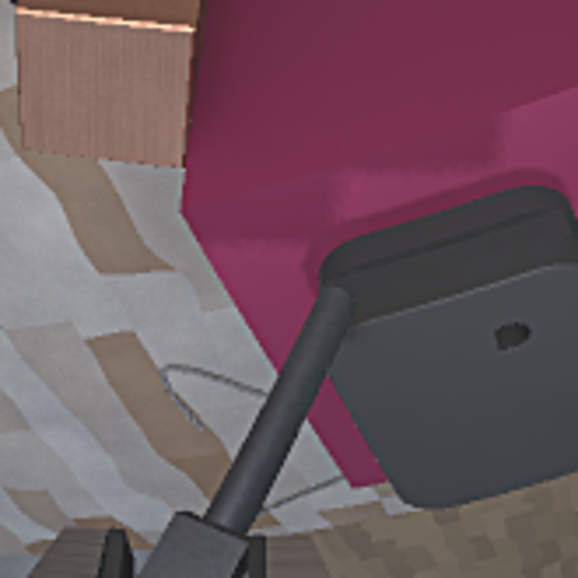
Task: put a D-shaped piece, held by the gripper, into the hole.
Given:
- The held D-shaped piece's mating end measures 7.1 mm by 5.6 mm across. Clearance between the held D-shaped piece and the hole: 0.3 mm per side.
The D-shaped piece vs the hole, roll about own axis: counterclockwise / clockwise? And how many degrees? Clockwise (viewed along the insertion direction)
Hard to tell from this view: probably between 43° clockwise and 8° clockwise. A closer look or another angle would help.
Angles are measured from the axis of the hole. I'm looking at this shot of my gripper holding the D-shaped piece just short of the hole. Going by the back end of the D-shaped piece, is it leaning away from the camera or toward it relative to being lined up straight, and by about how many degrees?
Away from the camera, 6°
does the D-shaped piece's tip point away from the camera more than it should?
no
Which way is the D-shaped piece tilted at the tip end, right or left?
Right
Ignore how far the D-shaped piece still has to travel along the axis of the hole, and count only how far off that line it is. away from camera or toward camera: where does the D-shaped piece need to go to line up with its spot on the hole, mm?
away from camera, 29.3 mm
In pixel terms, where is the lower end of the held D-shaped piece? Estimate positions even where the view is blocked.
(336, 297)
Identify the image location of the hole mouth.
(510, 338)
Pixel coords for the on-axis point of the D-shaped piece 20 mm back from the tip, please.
(282, 408)
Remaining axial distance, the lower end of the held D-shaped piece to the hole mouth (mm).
7.5 mm
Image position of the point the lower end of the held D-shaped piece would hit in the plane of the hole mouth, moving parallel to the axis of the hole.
(333, 263)
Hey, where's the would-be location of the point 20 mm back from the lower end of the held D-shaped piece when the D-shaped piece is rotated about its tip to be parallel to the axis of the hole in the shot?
(345, 403)
